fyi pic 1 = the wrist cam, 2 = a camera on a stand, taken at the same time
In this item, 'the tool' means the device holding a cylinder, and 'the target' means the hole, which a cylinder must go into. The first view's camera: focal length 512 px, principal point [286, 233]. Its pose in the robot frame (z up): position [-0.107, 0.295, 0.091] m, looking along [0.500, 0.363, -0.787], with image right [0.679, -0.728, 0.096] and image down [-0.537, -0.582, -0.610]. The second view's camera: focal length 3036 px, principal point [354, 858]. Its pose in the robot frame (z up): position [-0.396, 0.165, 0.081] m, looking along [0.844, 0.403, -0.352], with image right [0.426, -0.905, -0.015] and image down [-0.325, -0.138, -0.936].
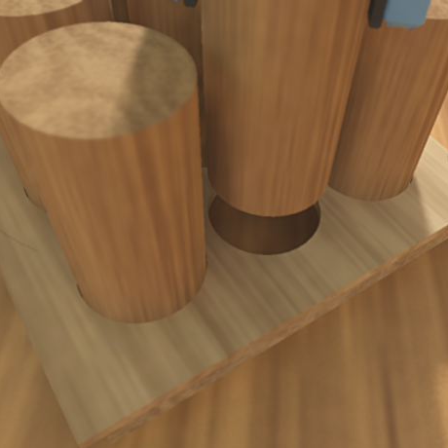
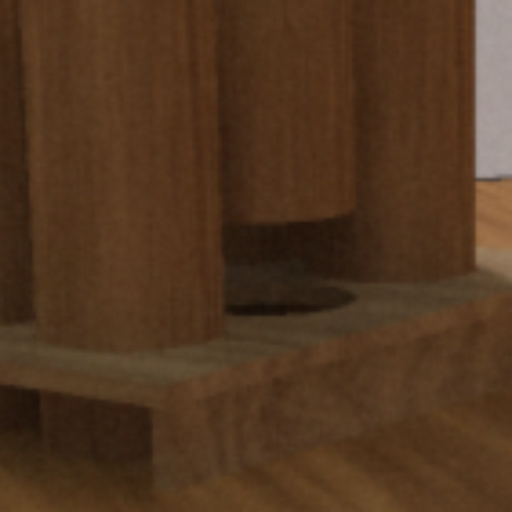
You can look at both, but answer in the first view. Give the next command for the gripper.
It's lined up and straight, so slide it straight in.
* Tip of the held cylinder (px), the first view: [268, 169]
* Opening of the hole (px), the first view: [264, 208]
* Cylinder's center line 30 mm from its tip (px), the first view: [283, 14]
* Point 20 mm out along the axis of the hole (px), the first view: [272, 132]
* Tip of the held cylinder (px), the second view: [265, 209]
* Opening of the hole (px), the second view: [267, 298]
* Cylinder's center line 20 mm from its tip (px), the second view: [261, 43]
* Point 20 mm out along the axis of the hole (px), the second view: [263, 136]
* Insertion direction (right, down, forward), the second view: [0.01, 0.94, 0.35]
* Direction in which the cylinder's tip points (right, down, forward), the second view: [0.02, 0.94, 0.35]
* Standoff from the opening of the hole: 11 mm
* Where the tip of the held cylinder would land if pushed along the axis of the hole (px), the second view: [267, 299]
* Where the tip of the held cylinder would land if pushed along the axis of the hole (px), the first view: [264, 208]
